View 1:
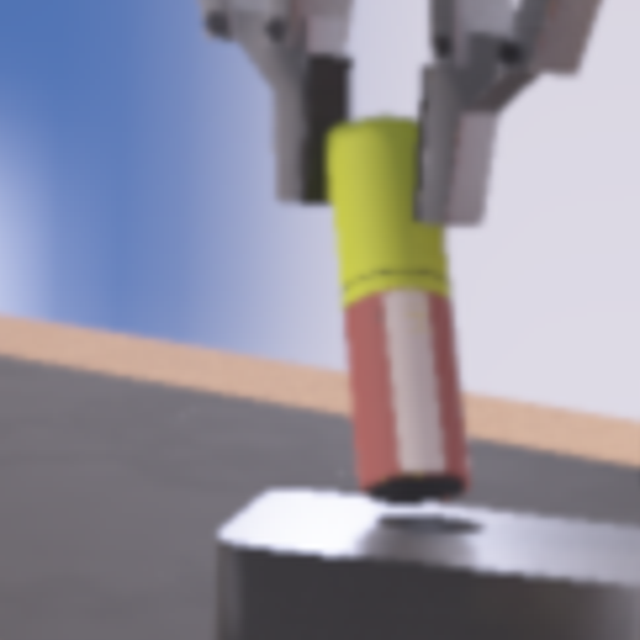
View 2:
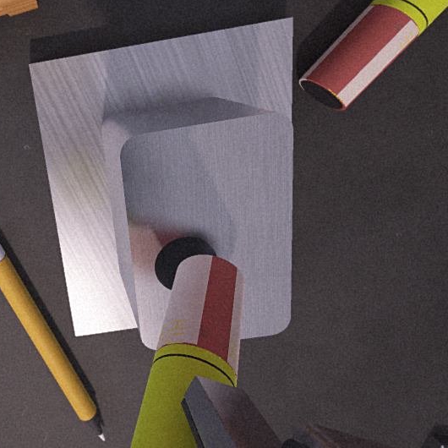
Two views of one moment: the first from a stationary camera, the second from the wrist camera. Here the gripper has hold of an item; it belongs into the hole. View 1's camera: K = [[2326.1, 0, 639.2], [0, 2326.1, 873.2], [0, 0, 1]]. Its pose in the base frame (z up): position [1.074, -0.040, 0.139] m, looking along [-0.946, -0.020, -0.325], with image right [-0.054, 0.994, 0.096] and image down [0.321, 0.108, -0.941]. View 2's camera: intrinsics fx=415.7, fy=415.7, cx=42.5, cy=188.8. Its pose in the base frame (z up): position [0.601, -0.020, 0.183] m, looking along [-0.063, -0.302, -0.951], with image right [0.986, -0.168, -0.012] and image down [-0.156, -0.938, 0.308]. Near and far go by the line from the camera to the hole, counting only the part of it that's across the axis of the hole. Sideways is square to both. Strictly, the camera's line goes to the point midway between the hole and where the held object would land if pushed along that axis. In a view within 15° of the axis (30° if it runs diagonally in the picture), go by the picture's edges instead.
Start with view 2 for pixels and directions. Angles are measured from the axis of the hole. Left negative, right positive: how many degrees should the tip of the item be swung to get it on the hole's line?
-30°
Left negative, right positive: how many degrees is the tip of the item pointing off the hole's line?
30°
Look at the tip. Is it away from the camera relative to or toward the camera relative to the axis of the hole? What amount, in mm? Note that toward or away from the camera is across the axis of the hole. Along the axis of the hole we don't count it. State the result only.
4.3 mm away
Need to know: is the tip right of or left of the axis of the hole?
Right
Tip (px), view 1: (416, 490)
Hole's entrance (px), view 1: (429, 523)
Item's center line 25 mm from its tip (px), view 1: (403, 363)
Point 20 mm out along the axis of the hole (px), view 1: (436, 417)
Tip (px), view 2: (209, 278)
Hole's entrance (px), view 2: (185, 265)
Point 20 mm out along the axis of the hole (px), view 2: (206, 297)
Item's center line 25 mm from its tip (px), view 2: (199, 339)
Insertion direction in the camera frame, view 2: [0.01, -0.31, 0.95]
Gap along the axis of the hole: 6.9 mm
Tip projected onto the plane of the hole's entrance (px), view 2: (202, 268)
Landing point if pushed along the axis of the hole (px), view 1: (414, 527)
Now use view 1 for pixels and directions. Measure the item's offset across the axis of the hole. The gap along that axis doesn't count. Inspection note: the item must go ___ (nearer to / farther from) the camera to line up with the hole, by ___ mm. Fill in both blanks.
Farther from, 5.2 mm
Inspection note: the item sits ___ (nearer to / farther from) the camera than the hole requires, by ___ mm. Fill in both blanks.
Nearer to, 5.2 mm
